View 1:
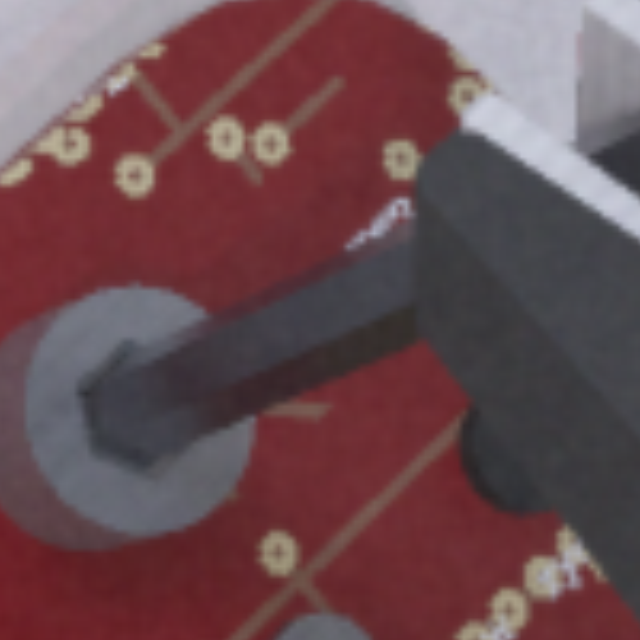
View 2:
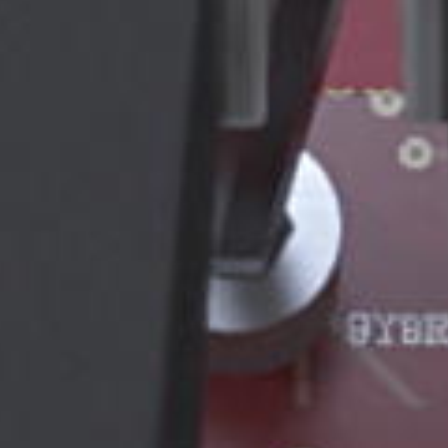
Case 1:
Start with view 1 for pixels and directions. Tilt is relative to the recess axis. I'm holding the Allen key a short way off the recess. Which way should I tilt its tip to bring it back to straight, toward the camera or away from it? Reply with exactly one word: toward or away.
away
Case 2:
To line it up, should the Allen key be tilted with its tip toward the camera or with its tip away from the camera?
Tilt it 7° with its tip away from the camera.
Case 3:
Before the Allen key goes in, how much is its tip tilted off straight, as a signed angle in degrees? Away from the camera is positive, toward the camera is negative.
-7°
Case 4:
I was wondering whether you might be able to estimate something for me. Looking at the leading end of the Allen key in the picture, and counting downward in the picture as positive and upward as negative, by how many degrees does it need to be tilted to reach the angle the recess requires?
-3°
